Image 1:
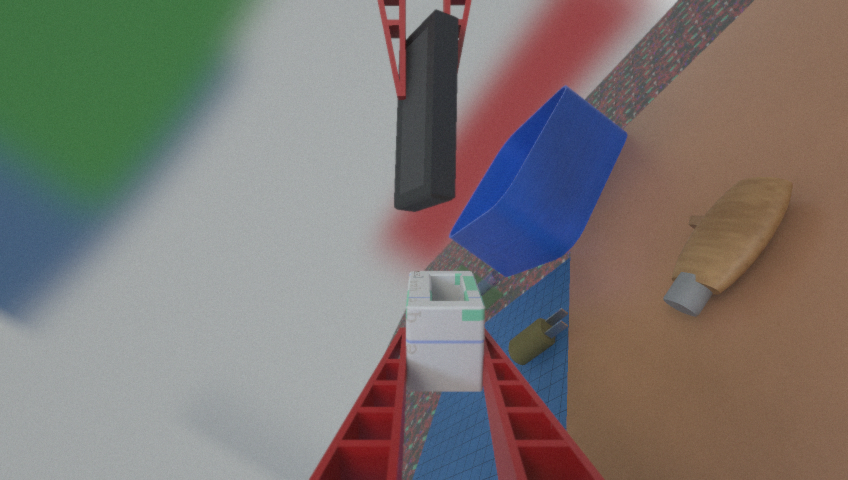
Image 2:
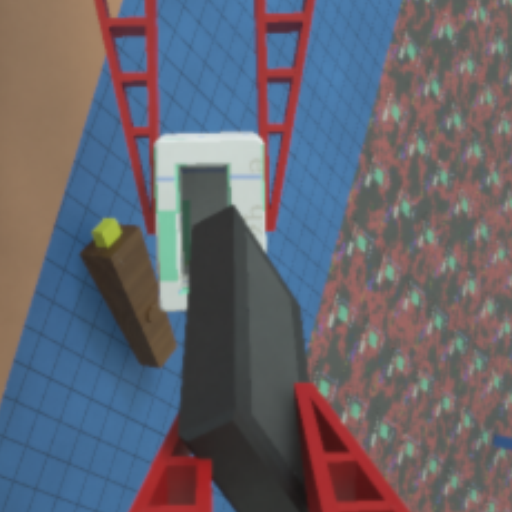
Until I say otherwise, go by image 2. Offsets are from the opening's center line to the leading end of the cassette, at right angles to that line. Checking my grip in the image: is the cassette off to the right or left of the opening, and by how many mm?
Right, 9 mm
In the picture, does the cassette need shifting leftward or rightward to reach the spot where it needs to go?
It needs shifting leftward.
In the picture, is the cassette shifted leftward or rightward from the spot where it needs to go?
It's shifted rightward.
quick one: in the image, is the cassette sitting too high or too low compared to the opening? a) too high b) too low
b
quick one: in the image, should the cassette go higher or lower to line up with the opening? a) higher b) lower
a
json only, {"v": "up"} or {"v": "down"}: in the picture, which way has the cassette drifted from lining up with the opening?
{"v": "down"}
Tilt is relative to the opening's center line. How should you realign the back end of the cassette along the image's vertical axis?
Tilt it up
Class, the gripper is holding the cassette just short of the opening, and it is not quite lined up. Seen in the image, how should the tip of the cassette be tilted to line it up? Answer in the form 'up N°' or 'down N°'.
down 20.4°
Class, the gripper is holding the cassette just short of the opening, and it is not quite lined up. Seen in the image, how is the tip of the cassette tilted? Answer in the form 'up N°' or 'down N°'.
up 20.4°
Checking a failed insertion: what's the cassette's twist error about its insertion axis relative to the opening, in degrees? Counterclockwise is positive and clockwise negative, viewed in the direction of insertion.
29.2°
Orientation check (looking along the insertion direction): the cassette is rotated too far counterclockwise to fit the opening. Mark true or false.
True
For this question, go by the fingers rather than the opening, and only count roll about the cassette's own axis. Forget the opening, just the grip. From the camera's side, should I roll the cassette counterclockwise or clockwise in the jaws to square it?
clockwise
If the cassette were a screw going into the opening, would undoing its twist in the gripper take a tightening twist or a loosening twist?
It would take a tightening twist of 29.6 degrees.
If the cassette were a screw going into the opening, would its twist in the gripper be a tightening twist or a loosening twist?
It would be a loosening twist of 29.6 degrees.
